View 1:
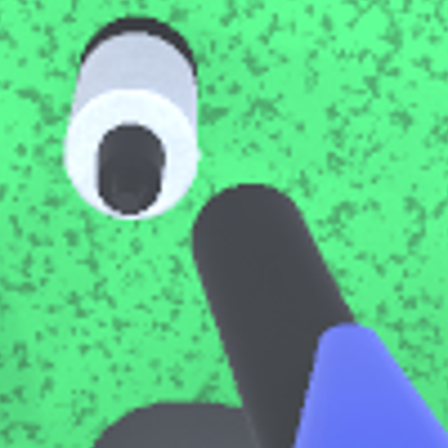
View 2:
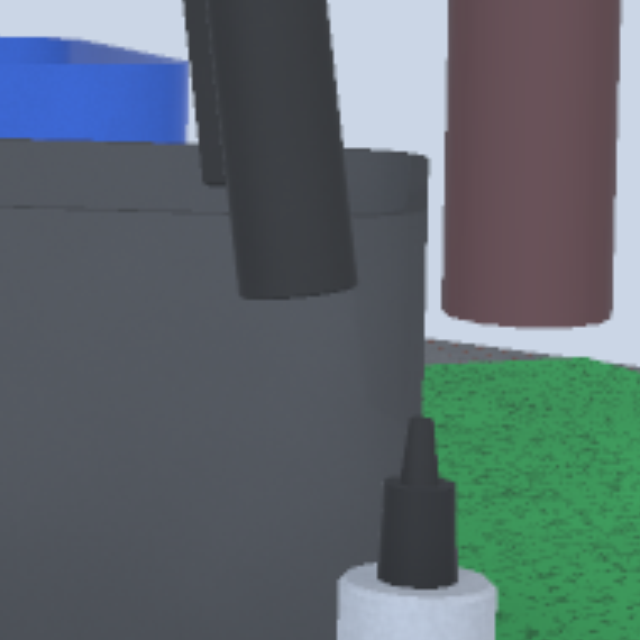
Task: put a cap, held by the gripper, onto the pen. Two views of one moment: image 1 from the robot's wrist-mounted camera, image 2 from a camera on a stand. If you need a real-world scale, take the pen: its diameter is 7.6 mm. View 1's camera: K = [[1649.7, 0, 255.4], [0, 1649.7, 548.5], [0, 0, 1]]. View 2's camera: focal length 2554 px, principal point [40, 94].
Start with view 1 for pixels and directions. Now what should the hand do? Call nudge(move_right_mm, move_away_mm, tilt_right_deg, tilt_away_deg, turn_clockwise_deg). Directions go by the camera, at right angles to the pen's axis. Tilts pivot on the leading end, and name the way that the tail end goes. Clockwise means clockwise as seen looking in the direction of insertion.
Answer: nudge(-11.9, 0.7, -7, -2, 0)
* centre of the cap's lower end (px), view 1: [247, 238]
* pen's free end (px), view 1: [127, 203]
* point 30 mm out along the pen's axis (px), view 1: [117, 318]
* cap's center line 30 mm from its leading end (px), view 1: [307, 379]
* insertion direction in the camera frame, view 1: [-0.04, -0.51, 0.86]
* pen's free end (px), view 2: [421, 418]
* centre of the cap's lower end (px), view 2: [298, 291]
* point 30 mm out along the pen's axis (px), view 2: [429, 100]
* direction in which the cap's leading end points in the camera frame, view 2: [0.11, 0.99, 0.02]
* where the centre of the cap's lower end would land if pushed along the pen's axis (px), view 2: [295, 418]
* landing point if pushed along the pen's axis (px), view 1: [243, 197]
